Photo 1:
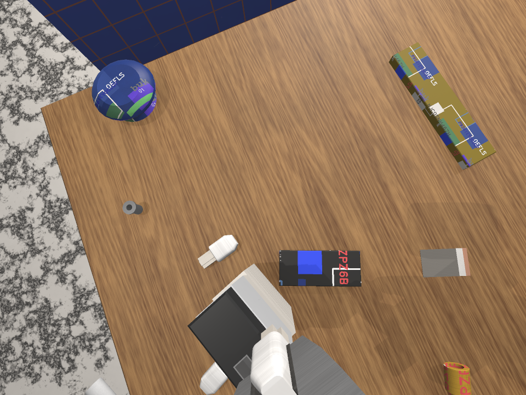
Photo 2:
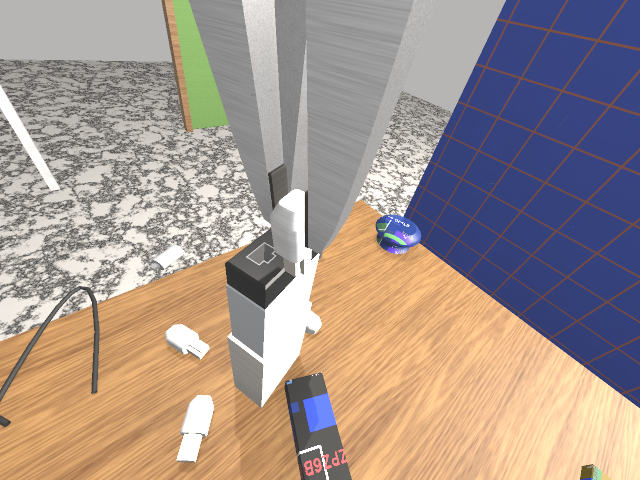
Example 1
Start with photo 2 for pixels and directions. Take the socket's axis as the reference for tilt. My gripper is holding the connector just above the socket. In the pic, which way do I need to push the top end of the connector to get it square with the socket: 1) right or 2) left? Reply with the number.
1
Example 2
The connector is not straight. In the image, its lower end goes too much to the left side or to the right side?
right
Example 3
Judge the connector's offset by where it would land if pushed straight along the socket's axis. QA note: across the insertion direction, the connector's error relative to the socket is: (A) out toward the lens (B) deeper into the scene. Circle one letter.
A
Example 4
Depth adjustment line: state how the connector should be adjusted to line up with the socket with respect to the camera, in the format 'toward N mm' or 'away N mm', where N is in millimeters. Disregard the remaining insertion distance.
away 7 mm
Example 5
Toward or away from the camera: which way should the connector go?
Away from the camera
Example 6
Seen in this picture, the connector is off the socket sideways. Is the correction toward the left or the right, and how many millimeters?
Toward the left, 17 mm
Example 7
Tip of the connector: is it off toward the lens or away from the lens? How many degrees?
Away from the lens, 5°
